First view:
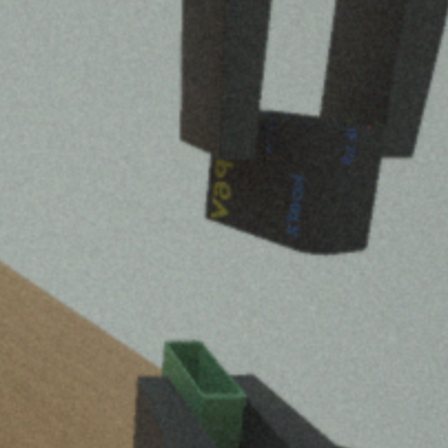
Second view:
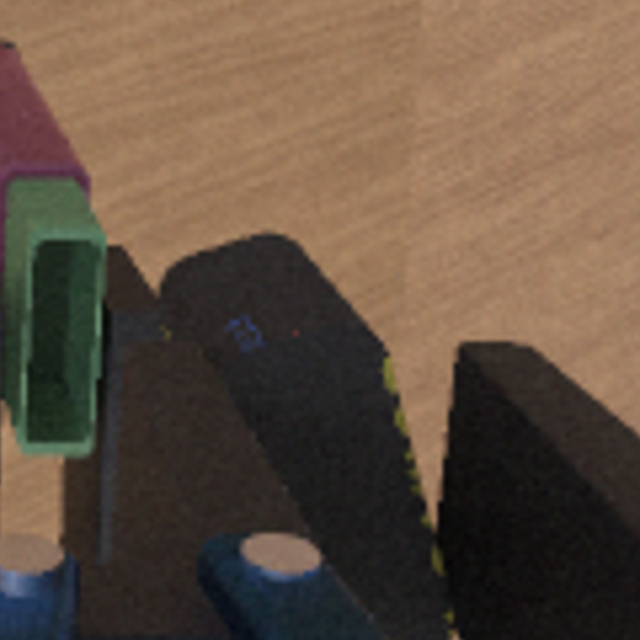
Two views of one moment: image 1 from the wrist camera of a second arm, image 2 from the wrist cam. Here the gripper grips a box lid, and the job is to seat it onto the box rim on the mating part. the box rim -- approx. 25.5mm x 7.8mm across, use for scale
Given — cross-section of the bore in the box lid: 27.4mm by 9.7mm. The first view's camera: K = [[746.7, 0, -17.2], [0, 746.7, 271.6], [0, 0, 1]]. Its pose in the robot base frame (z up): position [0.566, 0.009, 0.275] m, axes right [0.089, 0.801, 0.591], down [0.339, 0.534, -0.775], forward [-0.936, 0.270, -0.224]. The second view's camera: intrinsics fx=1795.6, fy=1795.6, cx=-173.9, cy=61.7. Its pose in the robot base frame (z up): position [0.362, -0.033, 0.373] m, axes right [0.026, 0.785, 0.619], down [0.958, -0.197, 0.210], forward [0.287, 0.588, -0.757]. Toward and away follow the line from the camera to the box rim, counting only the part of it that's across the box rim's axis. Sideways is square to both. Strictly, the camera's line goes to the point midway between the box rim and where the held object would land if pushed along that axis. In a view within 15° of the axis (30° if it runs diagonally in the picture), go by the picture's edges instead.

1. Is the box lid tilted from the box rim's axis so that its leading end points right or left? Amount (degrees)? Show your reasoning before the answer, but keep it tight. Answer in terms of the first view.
Leading end at (279, 231)
20 mm back along its center line: (293, 122)
If it were straight, that would be at (293, 122)
The difference has a component of 0.0 px left
At about 6.06 px/mm, that's 0.0 / 6.06 = 0.0 mm
Its back end leans asin(0.0 / 20) = 0° that way
So: 0°
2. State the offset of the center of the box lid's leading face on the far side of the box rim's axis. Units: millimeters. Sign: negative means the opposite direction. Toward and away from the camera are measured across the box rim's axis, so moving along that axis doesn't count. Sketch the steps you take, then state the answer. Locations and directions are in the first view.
The first view: leading end at (279, 231), box rim at (201, 366)
The second view: leading end at (264, 401), box rim at (61, 343)
Let g be the gap along the axis, d the offset away from the first view's camera, and s the offset to the right in the first view
s ≈ 10.9 mm
In the first view it looks 26.5 mm out along the axis: 0.92 g + 0.4 d - 0.02 s = 26.5
In the second view it looks 11.4 mm out along the axis: 0.42 g - 0.62 d + 0.66 s = 11.4
Solving: g = 24.7 mm, d = 10.0 mm
So: 10.0
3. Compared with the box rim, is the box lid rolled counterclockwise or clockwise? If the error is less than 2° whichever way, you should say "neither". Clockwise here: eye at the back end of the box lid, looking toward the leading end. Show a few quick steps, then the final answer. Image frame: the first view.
Across its leading end, its midline runs from (248, 234) to (308, 228)
Matched to the box rim, that would run from (242, 231) to (316, 231)
So it's rolled about 19° counterclockwise
So: Counterclockwise
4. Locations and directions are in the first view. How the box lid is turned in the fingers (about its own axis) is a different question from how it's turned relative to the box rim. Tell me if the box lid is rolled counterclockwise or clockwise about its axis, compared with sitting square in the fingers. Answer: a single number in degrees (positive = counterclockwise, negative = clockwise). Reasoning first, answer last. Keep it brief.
Across its leading end, its midline runs from (248, 234) to (308, 228)
Square in the fingers, that would run from (242, 231) to (316, 231)
So it's rolled about 19° counterclockwise
So: 19
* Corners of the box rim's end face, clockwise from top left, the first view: (162, 340), (200, 339), (247, 397), (202, 398)
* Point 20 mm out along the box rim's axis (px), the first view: (212, 264)
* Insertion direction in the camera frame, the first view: [0.00, 0.95, 0.30]
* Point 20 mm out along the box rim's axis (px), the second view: (97, 429)
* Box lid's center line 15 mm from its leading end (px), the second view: (314, 480)
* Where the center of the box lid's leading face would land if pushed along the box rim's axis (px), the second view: (198, 298)
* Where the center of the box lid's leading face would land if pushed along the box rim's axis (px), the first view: (263, 354)
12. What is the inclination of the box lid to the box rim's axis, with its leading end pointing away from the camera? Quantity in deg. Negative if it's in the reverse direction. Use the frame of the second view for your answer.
0
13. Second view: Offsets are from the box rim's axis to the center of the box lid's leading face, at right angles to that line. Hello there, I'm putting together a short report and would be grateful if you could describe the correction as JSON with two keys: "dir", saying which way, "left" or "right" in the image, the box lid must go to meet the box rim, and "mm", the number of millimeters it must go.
{"dir": "left", "mm": 14.6}
